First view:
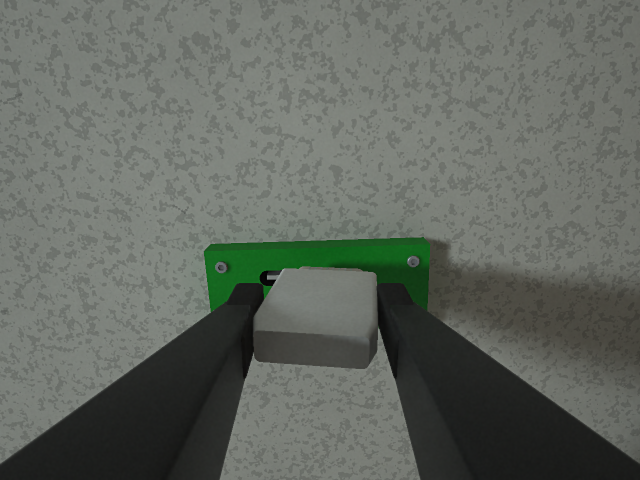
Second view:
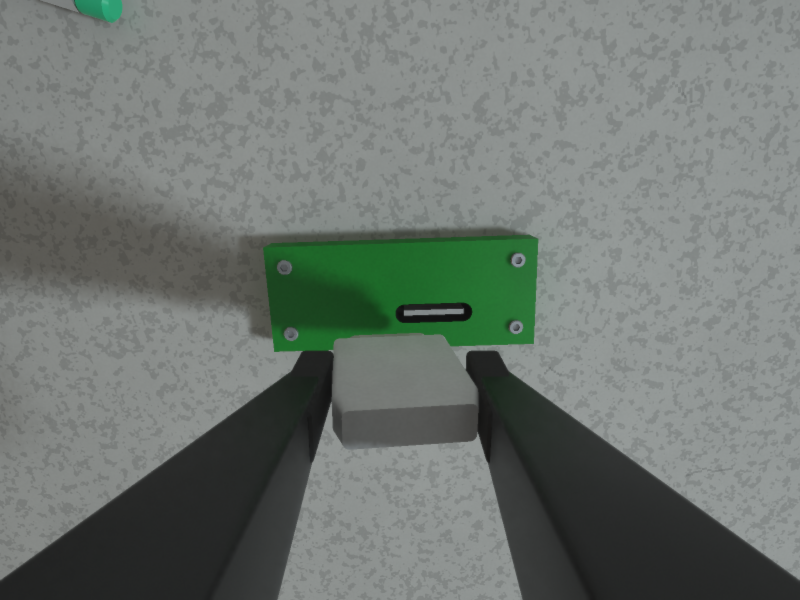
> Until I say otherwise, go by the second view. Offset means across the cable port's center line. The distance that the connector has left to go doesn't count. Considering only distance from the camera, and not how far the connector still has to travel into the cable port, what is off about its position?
It is too far from the camera

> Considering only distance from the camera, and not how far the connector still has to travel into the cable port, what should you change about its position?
Move it closer to the camera

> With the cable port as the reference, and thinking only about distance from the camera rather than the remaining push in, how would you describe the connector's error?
Further from the camera than the target

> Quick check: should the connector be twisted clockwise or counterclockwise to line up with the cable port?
counterclockwise

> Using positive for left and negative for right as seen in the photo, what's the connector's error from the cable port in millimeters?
+13.1 mm

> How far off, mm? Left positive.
13.1 mm

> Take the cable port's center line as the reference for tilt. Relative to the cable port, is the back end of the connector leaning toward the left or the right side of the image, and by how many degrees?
Toward the right side, 7 degrees

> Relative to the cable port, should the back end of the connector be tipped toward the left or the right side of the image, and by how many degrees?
Toward the left side, 7 degrees

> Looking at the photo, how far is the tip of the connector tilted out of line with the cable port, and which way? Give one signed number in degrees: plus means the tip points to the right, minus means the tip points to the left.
-7°
